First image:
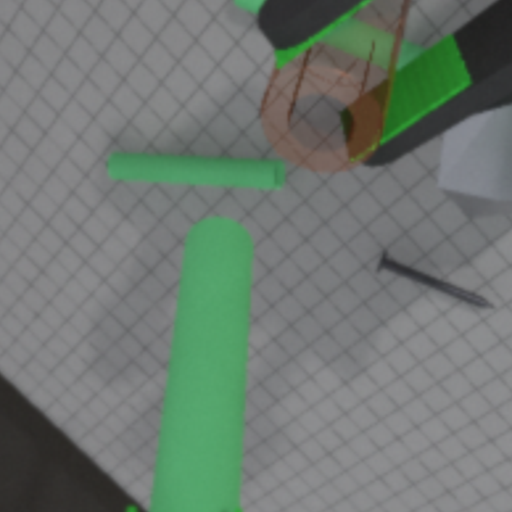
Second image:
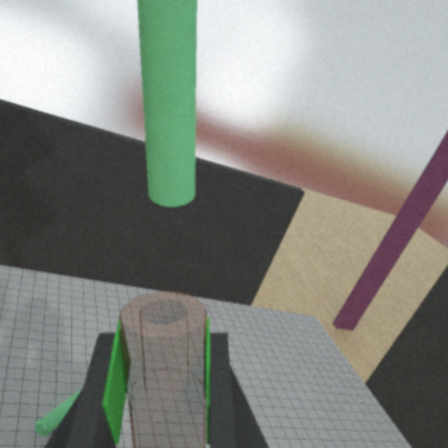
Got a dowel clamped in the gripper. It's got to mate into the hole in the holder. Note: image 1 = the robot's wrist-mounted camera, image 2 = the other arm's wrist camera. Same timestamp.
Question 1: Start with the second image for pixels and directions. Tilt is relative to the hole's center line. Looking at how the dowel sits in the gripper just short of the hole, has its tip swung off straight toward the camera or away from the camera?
Its tip has swung 14° away from the camera.
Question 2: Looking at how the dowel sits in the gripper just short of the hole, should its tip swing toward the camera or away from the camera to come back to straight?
Its tip should swing 14° toward the camera.
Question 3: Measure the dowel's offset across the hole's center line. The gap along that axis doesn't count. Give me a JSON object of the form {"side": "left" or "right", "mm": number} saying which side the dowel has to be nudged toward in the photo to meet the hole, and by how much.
{"side": "left", "mm": 3.1}
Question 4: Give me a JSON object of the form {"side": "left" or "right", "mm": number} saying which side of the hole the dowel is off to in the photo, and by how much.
{"side": "right", "mm": 3.1}
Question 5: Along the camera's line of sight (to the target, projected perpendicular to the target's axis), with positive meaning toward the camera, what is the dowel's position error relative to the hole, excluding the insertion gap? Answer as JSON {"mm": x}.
{"mm": -13.9}
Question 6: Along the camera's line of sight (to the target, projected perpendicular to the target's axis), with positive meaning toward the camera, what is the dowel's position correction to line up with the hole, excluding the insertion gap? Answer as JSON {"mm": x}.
{"mm": 13.9}
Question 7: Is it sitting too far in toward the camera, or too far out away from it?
Too far out away from it
